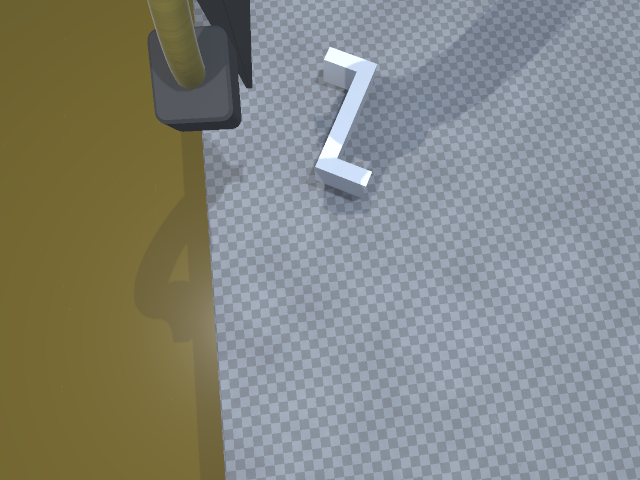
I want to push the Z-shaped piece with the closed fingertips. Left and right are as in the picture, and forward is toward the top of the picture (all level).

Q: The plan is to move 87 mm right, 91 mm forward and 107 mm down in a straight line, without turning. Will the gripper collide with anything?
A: Yes
